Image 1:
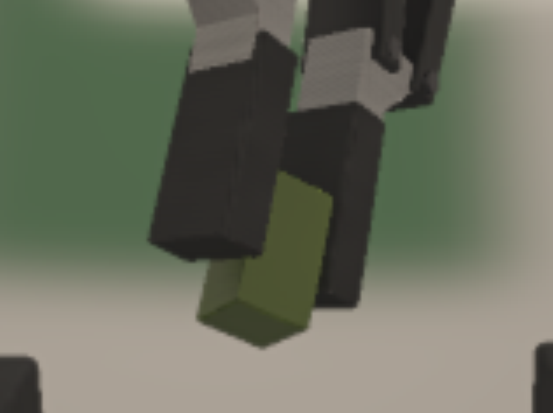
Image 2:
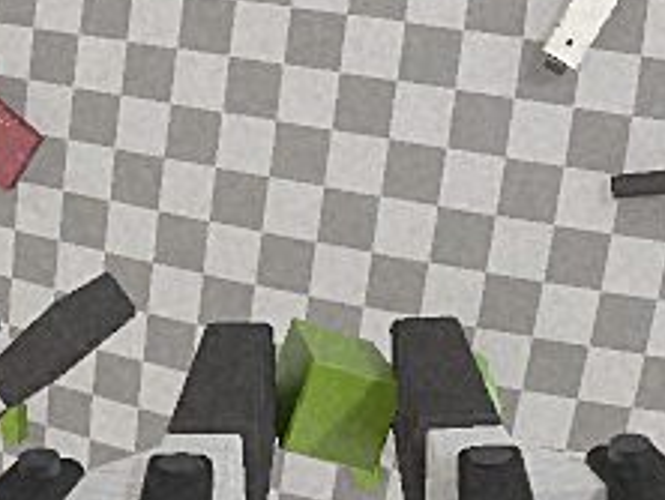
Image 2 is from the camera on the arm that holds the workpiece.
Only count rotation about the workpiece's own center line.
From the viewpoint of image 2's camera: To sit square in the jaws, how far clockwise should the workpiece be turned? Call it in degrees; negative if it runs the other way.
-21
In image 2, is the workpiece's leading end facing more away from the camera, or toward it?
Away
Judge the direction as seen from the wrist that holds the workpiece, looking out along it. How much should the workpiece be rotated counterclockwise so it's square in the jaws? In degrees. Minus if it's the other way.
+21
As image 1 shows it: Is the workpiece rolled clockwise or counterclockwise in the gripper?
Counterclockwise
